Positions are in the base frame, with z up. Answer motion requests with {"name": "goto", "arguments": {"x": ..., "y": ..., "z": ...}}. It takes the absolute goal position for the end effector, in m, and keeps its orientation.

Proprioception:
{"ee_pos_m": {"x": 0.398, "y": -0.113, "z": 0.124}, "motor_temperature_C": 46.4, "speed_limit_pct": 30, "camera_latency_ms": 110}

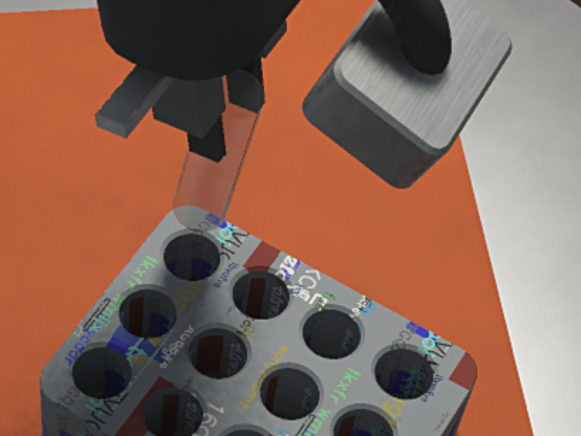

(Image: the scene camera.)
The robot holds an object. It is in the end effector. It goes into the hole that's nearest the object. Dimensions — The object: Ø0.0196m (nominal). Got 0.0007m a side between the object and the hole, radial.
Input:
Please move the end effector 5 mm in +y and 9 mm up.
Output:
{"name": "goto", "arguments": {"x": 0.398, "y": -0.108, "z": 0.133}}
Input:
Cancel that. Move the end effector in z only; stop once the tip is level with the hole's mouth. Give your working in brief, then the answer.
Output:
Now at {"x": 0.398, "y": -0.113, "z": 0.124}
Move by {"x": 0.000, "y": 0.000, "z": -0.027}
x: 0.398 + 0.000 = 0.398
y: -0.113 + 0.000 = -0.113
z: 0.124 - 0.027 = 0.097
So: {"name": "goto", "arguments": {"x": 0.398, "y": -0.113, "z": 0.097}}
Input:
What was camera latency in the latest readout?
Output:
110 ms
